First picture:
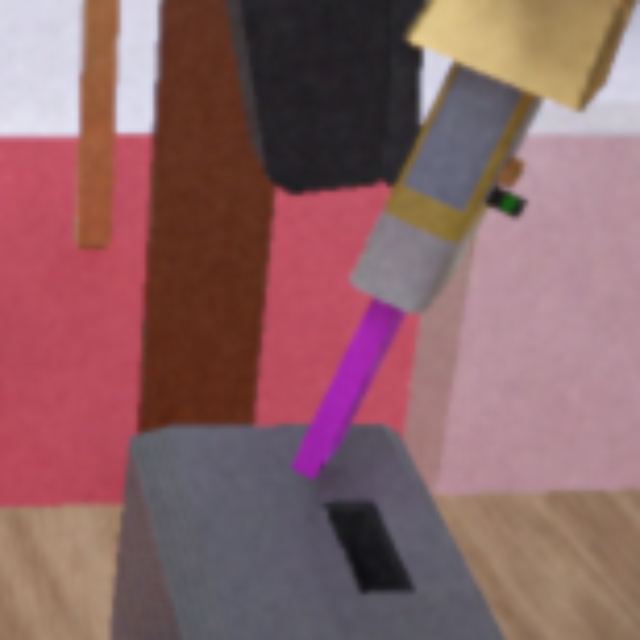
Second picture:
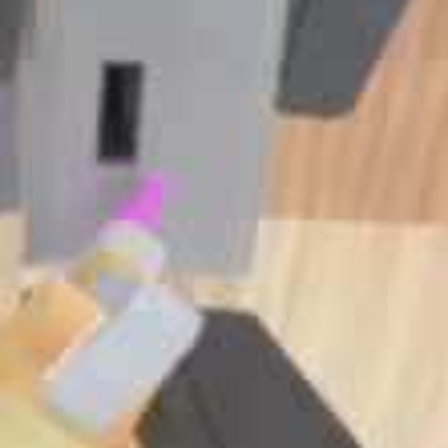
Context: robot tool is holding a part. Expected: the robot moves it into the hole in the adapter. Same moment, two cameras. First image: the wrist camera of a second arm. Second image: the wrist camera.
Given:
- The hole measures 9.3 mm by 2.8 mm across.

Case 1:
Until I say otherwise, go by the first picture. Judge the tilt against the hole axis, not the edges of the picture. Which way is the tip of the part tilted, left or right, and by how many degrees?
Left, 14 degrees
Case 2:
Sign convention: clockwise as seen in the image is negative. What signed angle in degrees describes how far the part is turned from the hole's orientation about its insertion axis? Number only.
-31
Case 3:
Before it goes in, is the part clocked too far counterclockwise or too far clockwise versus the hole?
clockwise
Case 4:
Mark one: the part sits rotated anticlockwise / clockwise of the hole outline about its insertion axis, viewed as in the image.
clockwise
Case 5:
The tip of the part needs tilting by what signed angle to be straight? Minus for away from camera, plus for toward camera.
-10°
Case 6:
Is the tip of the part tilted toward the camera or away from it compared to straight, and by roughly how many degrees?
Toward the camera, 10°
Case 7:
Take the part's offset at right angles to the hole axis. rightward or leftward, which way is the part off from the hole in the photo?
leftward
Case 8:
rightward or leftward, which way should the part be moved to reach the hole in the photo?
rightward
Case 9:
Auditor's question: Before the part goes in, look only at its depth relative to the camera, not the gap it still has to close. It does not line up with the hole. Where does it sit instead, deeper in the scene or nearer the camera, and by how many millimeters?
Deeper in the scene, 7 mm
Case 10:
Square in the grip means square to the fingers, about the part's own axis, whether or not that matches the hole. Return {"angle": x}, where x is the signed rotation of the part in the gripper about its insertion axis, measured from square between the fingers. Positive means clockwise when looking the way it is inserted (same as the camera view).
{"angle": 26}
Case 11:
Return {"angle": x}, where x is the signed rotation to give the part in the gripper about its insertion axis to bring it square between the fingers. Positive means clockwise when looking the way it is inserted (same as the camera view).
{"angle": -26}
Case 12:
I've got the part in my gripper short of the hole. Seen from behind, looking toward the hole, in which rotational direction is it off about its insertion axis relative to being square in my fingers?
Clockwise
